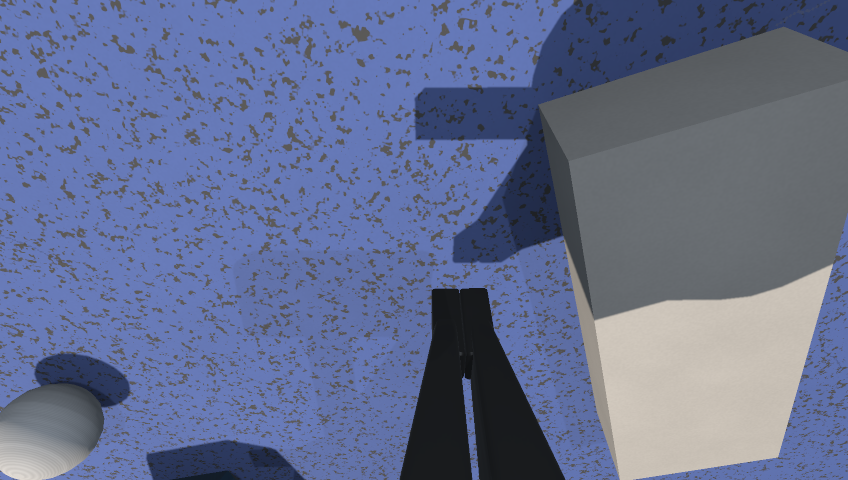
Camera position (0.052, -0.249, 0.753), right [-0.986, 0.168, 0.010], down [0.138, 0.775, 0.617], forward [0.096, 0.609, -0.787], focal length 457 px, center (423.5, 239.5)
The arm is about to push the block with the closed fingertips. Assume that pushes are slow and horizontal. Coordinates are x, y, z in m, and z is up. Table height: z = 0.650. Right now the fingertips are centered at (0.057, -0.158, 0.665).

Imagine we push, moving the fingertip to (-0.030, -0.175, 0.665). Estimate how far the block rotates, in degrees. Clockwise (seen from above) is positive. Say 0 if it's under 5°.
44
